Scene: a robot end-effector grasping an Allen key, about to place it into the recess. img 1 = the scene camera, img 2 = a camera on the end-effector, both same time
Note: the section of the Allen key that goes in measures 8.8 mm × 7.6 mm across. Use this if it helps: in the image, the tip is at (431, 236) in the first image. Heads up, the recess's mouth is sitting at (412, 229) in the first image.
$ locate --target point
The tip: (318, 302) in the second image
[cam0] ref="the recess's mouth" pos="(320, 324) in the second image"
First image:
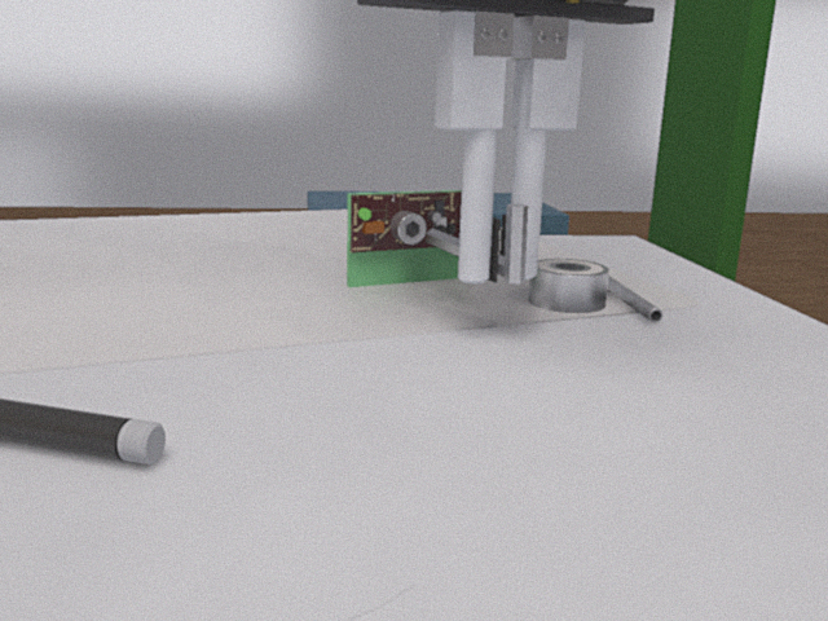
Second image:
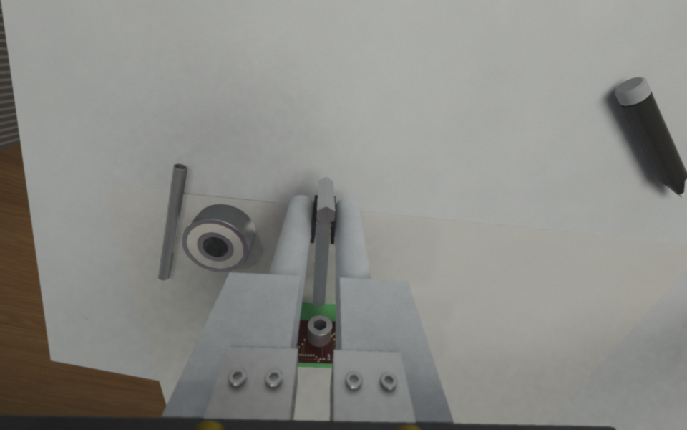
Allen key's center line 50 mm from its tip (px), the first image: (480, 256)
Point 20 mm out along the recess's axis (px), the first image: (429, 236)
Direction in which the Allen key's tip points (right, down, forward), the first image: [-0.42, -0.26, 0.87]
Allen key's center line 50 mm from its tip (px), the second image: (322, 237)
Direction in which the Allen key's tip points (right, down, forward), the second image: [-0.08, 0.87, 0.48]
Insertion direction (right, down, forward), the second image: [-0.08, 0.87, 0.48]
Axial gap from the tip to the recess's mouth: 20 mm
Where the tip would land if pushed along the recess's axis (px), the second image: (317, 324)
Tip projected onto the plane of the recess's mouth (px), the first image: (415, 229)
